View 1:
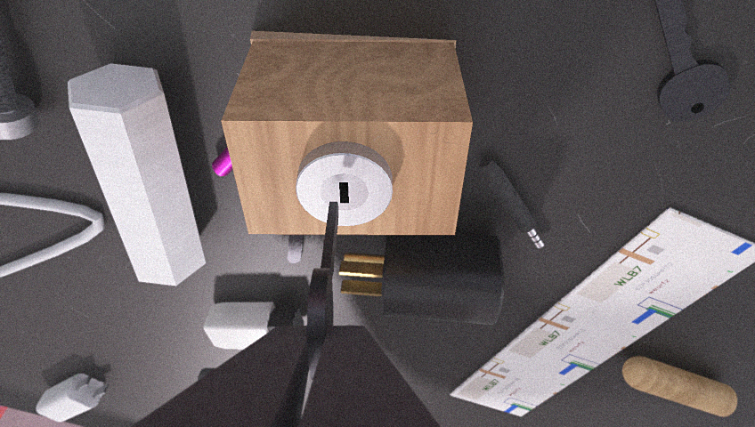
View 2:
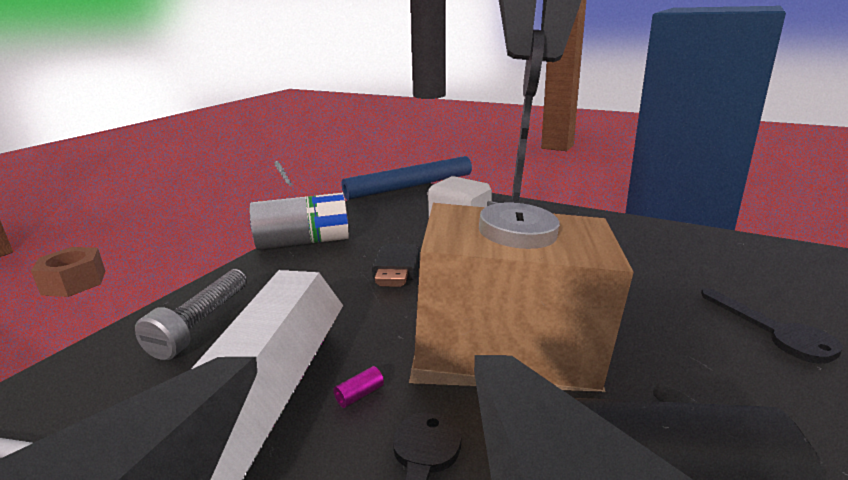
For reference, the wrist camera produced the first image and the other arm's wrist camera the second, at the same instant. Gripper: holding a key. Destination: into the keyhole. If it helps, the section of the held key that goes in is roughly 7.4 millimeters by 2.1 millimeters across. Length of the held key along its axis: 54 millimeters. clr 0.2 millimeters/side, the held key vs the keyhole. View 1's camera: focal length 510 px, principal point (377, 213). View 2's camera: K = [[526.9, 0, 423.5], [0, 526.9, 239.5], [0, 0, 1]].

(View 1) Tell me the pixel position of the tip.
(334, 207)

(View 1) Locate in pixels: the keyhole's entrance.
(344, 192)

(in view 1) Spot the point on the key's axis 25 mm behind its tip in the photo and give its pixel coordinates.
(328, 264)

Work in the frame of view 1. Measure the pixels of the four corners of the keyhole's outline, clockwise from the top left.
(339, 182), (348, 182), (349, 203), (340, 203)

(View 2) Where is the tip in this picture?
(515, 200)

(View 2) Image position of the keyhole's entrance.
(519, 216)

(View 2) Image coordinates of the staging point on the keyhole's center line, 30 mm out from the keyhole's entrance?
(532, 129)

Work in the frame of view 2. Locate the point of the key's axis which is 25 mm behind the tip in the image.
(525, 124)

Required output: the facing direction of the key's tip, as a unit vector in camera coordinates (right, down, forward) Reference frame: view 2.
[-0.09, 0.97, 0.23]

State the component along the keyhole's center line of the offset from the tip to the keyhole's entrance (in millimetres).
5.8 mm

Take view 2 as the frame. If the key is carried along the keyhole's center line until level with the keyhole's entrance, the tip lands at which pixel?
(513, 216)

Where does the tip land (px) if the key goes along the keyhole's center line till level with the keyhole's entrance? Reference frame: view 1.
(335, 193)

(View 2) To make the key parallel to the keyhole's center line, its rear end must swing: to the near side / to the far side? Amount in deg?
Near side, 12°

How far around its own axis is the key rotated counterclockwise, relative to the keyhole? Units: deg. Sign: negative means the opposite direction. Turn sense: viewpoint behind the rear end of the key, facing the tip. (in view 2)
0

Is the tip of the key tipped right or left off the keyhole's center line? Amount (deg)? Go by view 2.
Right, 1°

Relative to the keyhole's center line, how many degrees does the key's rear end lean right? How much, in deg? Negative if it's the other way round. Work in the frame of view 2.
-1
